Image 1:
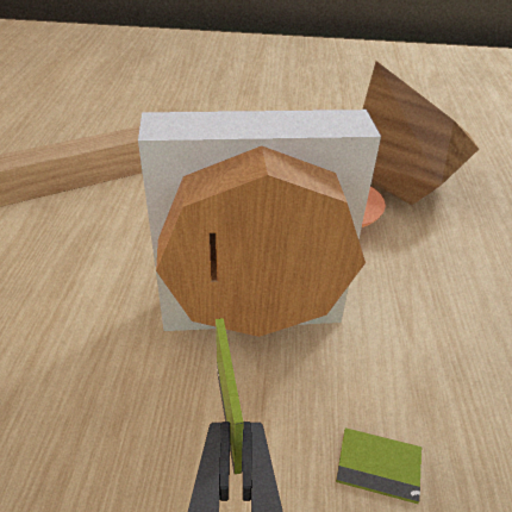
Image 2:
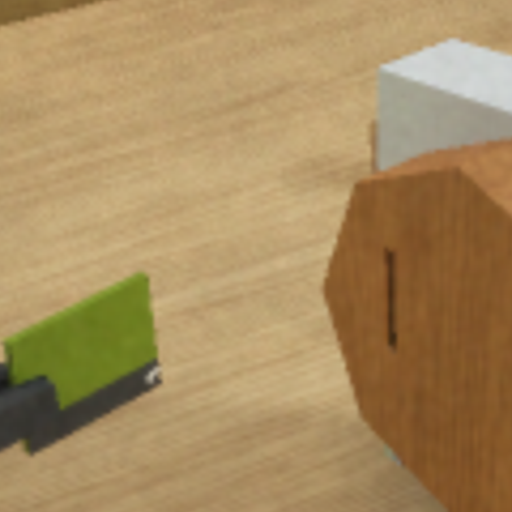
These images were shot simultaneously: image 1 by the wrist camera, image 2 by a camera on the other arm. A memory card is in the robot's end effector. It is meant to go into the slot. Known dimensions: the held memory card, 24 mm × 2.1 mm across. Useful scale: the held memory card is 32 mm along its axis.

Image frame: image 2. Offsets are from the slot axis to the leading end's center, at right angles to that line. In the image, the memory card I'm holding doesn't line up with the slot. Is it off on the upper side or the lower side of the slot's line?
upper
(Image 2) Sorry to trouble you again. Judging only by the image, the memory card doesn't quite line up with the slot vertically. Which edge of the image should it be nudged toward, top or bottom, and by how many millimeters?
Bottom, 15.2 mm
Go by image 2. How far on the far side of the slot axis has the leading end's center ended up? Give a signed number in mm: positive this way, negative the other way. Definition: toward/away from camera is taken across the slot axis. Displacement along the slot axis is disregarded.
-11.1
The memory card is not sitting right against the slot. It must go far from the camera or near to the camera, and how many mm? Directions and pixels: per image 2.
Far from the camera, by 11.1 mm.
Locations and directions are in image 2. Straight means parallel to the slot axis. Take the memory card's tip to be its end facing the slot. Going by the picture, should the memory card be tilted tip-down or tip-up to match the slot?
tip-down
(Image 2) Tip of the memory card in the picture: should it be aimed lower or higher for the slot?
lower
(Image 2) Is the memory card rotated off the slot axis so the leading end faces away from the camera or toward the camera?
Away
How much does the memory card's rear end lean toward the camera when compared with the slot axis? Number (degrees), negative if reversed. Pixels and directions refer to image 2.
4
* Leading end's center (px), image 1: [220, 347]
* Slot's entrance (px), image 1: [213, 258]
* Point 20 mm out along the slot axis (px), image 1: [215, 294]
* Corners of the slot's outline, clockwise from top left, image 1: [209, 233], [216, 233], [217, 281], [211, 281]
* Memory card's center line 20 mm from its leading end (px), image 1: [230, 407]
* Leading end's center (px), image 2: [151, 328]
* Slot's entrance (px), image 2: [389, 301]
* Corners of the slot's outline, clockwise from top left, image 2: [385, 248], [393, 252], [394, 351], [386, 347]
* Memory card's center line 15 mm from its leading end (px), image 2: [90, 361]
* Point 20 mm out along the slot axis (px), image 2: [319, 335]
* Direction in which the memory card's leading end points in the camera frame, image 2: [0.75, -0.45, 0.49]
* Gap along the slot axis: 60.9 mm
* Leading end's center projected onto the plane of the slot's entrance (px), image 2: [389, 221]
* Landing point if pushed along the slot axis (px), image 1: [212, 219]
